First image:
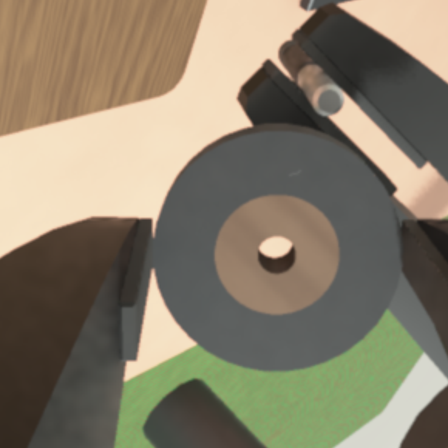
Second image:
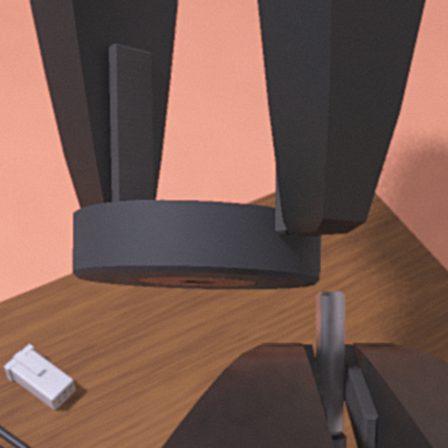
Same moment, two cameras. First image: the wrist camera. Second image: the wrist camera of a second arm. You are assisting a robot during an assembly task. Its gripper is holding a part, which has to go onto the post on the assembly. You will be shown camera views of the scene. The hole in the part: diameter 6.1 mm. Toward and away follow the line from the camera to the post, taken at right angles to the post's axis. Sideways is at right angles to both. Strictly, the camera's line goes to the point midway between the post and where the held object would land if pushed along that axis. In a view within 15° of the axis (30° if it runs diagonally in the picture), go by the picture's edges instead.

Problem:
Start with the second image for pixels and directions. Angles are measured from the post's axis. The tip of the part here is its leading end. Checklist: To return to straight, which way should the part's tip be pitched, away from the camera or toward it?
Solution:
The tip should be pitched 5° away from the camera.
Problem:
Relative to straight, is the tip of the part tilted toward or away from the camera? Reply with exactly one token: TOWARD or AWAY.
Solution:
TOWARD
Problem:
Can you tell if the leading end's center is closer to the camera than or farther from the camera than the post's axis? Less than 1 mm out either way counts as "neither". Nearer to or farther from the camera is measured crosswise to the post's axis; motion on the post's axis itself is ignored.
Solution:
Closer
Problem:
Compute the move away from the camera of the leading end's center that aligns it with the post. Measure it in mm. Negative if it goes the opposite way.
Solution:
10.3
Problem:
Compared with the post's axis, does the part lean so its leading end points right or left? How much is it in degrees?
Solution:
1 deg left
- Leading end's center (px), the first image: (274,239)
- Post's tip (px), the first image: (329,101)
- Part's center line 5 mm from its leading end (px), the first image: (275,247)
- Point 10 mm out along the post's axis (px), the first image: (338,112)
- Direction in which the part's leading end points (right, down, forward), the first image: [0.04, -0.24, 0.97]
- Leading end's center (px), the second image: (197,282)
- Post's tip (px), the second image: (330,291)
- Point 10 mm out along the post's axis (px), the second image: (331,233)
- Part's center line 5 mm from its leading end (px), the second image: (198,251)
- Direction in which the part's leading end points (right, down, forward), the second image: [-0.02, 1.00, 0.03]
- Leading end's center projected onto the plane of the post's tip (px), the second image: (198,292)
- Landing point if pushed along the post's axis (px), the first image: (273,236)
